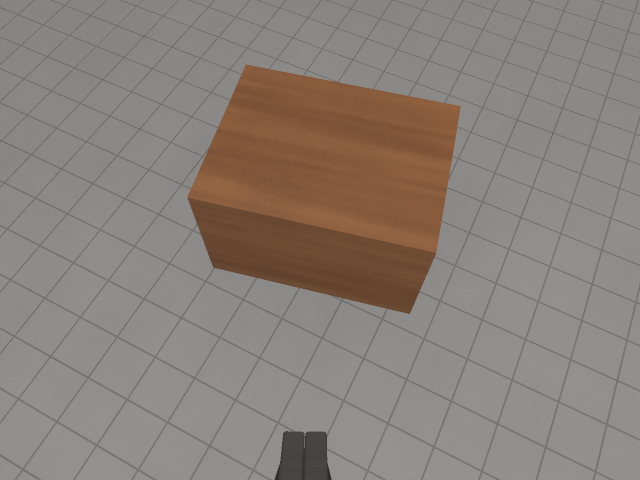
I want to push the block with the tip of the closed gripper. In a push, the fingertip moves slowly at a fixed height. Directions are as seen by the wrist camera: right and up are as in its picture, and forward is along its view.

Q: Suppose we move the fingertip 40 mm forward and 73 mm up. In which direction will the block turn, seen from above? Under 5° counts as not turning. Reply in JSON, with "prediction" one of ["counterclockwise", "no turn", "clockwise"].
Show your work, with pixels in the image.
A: The push goes from (304, 446) to (308, 184).
In the image, it goes mostly up.
The center of mass is at (329, 191). Projected to the push's height, it's at (328, 213).
The push's line passes left of the center of mass.
Pushing up, left of the center of mass, turns it clockwise.
Answer: {"prediction": "clockwise"}
